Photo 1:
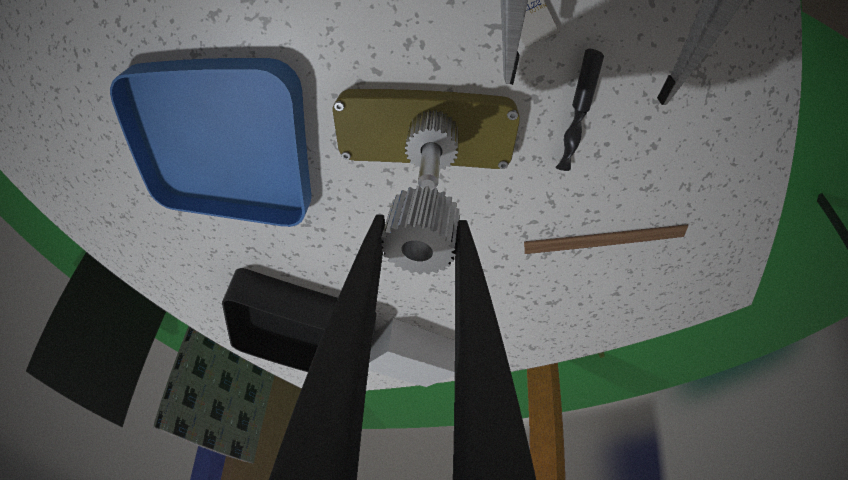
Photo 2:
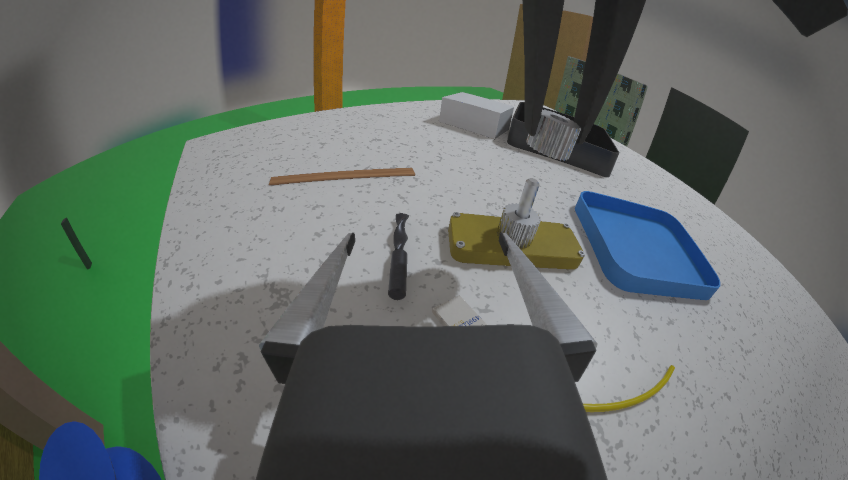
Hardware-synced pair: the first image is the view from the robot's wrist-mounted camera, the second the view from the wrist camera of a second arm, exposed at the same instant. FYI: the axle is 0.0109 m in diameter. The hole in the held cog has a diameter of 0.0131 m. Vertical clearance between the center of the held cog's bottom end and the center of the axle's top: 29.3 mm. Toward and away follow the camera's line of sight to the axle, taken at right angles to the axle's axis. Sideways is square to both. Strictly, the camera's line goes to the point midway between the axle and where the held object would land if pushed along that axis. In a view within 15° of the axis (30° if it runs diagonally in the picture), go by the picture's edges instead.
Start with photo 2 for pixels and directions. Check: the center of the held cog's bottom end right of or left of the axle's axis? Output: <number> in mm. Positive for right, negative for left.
+3.0

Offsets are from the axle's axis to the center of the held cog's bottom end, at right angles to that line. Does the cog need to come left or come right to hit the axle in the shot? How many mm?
Left, 3.0 mm

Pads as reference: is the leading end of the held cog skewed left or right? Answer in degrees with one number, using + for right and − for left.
-6.1

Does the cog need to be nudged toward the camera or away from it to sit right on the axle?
Away from it

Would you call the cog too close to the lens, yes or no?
Yes
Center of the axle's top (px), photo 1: [427, 184]
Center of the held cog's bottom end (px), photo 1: [425, 212]
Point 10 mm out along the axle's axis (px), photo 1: [426, 197]
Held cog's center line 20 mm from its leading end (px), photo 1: [418, 245]
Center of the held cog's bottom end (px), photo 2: [547, 149]
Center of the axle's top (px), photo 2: [533, 180]
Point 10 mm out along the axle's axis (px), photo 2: [537, 168]
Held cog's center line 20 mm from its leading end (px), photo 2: [557, 122]
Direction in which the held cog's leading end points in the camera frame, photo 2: [-0.17, 0.75, 0.64]
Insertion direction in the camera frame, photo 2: [-0.10, 0.76, 0.64]
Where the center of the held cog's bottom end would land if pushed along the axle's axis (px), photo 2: [536, 185]
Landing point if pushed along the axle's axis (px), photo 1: [429, 172]

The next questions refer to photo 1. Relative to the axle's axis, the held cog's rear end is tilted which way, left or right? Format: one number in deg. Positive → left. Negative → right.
+4.2
